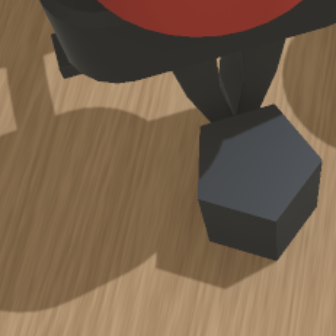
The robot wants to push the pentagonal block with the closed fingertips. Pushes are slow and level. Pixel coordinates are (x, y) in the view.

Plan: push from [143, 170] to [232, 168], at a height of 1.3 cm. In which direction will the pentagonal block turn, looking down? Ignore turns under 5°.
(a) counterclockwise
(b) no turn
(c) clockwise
c
